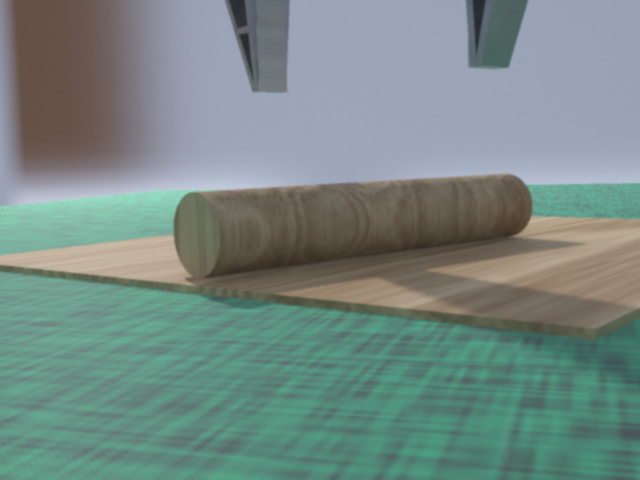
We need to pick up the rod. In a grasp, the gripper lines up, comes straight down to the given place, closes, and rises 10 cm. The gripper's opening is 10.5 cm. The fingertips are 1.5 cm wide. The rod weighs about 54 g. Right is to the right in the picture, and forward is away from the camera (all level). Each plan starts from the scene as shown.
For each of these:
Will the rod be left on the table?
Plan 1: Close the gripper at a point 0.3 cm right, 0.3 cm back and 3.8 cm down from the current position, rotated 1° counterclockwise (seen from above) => Yes.
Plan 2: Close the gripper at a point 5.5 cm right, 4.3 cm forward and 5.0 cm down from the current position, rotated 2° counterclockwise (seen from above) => No.
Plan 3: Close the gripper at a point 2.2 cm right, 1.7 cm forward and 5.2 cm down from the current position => No.
